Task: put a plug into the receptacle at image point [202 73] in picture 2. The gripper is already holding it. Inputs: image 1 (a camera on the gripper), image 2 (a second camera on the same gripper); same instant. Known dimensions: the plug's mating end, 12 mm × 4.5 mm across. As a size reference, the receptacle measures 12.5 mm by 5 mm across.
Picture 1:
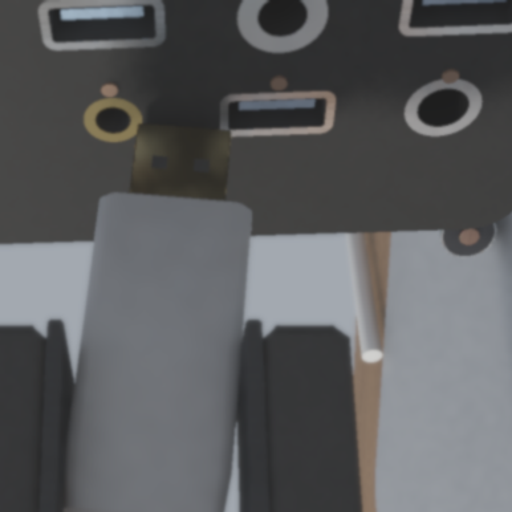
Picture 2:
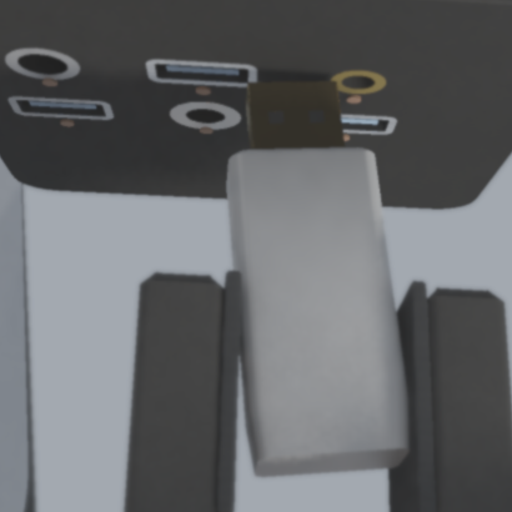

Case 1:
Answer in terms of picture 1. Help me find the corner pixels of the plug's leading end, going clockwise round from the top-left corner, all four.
(137, 121), (232, 129), (230, 149), (138, 141)

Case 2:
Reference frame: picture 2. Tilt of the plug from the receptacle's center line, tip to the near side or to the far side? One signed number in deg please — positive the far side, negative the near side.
+12

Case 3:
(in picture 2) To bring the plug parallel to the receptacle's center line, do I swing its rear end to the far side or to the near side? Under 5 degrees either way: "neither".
far side

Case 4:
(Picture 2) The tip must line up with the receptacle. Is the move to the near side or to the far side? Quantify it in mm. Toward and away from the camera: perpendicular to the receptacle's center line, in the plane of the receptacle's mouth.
far side, 1 mm

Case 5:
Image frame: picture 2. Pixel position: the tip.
(290, 90)

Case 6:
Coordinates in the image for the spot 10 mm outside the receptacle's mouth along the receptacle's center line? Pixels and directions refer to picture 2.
(198, 144)

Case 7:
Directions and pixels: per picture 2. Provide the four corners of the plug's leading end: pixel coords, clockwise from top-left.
(247, 80), (337, 79), (332, 99), (245, 100)

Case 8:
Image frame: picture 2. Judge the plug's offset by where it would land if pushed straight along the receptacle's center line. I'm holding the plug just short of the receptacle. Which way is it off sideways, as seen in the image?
Right.

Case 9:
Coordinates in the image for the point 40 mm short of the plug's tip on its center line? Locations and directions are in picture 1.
(153, 428)

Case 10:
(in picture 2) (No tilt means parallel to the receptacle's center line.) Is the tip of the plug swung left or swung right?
It's swung left.

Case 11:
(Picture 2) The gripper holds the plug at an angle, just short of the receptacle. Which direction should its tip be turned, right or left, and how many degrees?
Right, 6 degrees

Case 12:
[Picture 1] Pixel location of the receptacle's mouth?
(277, 114)

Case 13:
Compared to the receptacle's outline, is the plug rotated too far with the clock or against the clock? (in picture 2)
with

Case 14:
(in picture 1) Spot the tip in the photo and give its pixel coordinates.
(184, 135)

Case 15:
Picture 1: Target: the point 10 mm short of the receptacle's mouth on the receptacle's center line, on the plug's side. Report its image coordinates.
(281, 170)

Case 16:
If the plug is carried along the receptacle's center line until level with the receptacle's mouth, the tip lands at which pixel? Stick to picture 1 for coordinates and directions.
(184, 123)

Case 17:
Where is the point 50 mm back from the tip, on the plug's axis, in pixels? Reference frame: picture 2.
(329, 451)

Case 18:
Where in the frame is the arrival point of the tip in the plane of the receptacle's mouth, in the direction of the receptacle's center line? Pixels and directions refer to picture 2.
(291, 75)

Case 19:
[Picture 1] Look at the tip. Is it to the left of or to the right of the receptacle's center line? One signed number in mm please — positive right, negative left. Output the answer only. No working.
-12

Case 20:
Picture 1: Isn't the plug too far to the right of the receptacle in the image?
No
